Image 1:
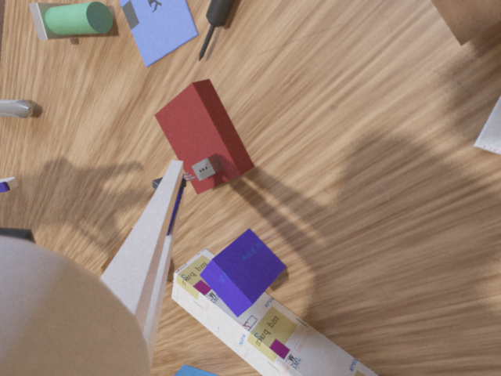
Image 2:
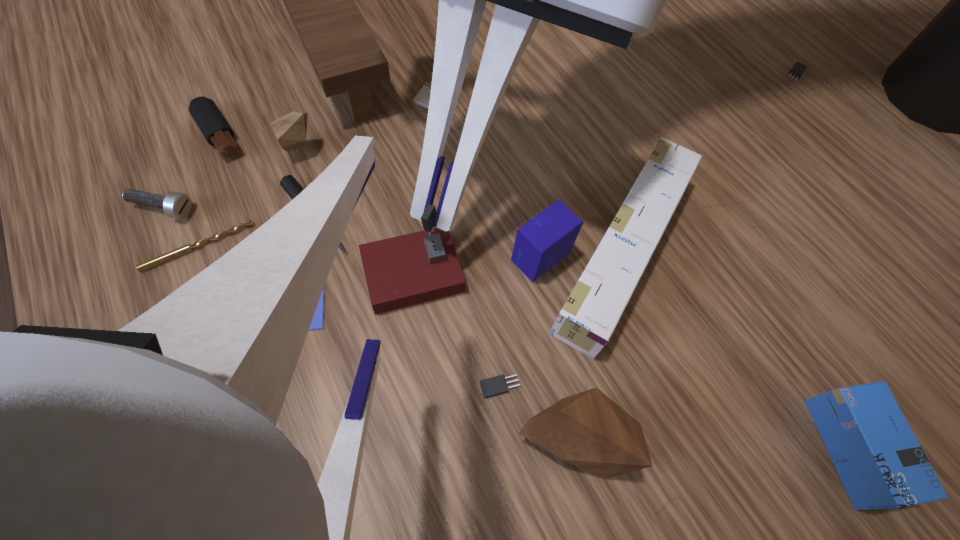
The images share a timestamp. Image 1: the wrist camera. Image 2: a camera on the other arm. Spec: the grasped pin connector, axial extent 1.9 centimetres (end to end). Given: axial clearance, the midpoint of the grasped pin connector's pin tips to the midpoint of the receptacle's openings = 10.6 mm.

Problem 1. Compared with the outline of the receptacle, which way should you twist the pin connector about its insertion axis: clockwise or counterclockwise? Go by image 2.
Twist it counterclockwise.
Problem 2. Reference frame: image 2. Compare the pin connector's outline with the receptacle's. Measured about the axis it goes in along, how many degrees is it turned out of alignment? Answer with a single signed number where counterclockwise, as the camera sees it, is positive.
-41 degrees
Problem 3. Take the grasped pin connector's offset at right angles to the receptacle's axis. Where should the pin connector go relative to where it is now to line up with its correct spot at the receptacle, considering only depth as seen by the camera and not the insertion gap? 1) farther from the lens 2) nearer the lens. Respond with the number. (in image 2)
2
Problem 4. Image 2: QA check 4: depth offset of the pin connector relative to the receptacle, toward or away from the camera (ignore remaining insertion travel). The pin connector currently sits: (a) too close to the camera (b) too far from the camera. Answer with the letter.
b
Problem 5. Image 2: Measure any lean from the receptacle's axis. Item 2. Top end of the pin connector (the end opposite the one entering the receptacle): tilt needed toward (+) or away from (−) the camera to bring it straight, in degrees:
-3°
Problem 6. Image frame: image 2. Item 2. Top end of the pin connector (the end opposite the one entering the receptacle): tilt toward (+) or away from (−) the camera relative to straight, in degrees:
3°
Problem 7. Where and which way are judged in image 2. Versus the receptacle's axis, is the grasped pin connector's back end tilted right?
No
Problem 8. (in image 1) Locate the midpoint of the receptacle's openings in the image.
(203, 169)
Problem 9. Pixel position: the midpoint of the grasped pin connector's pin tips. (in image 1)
(191, 175)
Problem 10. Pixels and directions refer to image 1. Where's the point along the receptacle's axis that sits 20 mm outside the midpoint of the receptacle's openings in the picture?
(174, 184)
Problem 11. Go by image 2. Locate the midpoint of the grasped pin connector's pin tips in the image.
(432, 231)
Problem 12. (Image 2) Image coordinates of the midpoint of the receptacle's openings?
(434, 245)
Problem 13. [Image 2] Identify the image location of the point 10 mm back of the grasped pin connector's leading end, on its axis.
(430, 221)
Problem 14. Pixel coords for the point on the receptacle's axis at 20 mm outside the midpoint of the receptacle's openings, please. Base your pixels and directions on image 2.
(433, 225)
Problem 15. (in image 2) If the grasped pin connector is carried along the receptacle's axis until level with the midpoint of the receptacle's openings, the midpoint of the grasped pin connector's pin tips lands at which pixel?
(433, 241)
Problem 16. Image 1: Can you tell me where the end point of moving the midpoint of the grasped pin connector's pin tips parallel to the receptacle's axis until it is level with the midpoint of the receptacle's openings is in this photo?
(206, 167)
